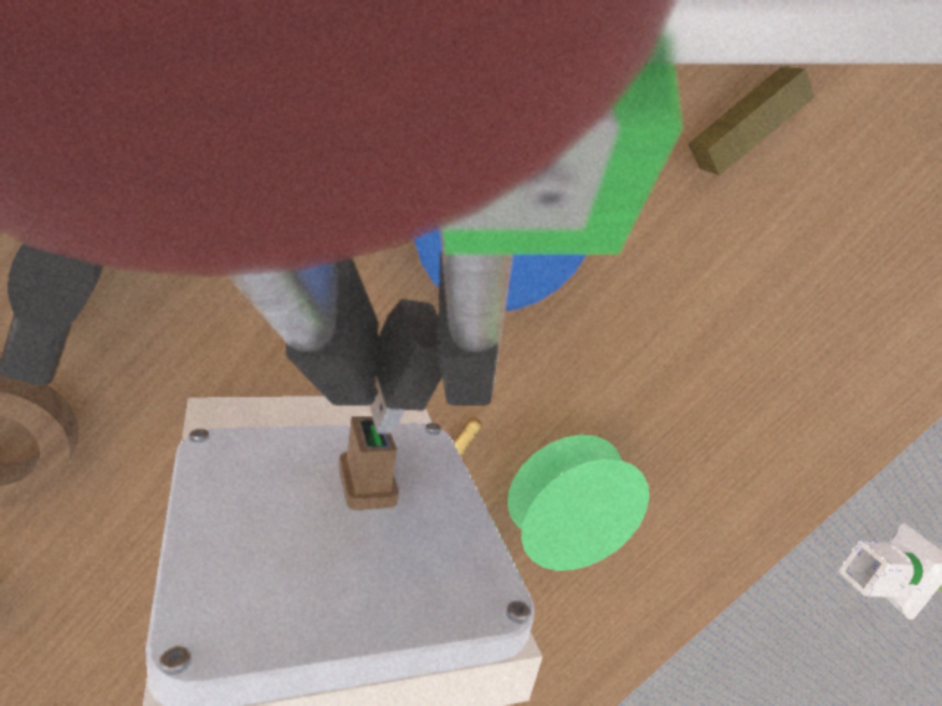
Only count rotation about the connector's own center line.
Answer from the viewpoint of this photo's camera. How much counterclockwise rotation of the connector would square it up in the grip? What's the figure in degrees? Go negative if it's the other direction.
-20
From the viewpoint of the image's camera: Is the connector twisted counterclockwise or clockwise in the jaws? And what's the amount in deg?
Counterclockwise, 20°
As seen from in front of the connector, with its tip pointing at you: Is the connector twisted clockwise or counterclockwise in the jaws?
Clockwise
